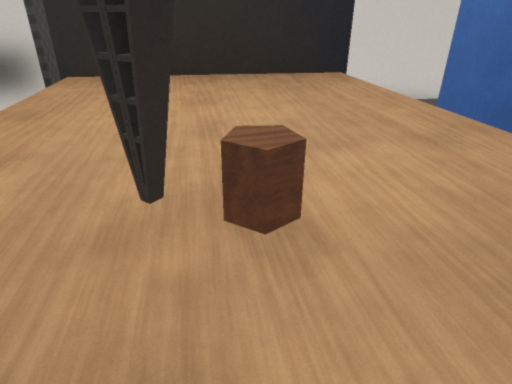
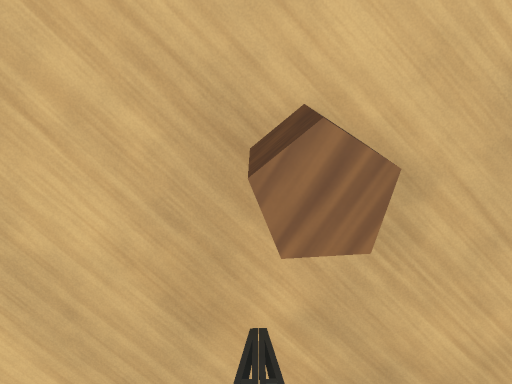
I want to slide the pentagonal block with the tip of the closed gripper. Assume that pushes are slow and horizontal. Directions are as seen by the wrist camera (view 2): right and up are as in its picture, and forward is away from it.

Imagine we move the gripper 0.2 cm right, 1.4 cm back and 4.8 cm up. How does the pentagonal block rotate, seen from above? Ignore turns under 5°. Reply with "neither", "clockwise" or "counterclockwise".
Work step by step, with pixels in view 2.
The push goes from [258, 337] to [264, 201].
In view 2, it goes mostly up.
The center of mass is at [314, 177]. Projected to the push's height, it's at [316, 181].
The push's line passes left of the center of mass.
Pushing up, left of the center of mass, turns it clockwise.
Answer: clockwise
